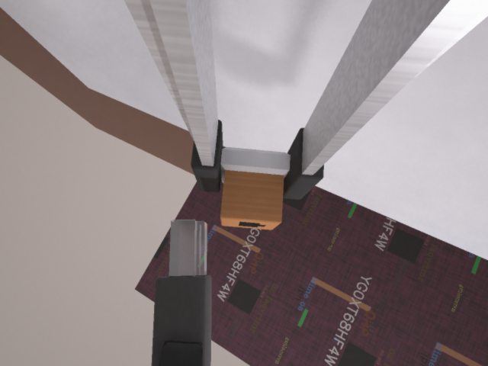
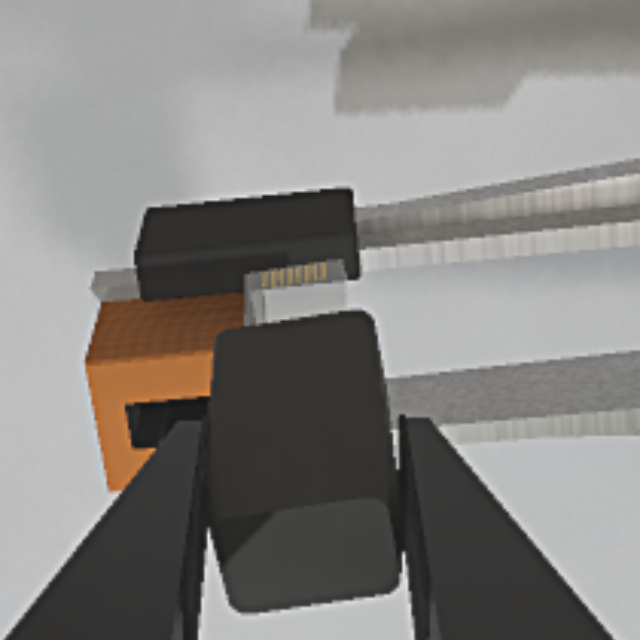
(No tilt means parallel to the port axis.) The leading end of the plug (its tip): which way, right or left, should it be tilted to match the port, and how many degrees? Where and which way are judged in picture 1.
Right, 5.7°

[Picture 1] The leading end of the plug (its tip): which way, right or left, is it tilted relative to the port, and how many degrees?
Left, 5.7°

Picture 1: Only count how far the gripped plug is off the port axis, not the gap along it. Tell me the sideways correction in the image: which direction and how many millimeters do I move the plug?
Right, 19.5 mm

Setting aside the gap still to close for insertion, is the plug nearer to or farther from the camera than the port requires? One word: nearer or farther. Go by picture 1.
nearer

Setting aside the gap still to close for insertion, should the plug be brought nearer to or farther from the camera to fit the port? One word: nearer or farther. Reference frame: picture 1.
farther

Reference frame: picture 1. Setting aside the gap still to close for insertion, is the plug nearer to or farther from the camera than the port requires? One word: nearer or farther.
nearer
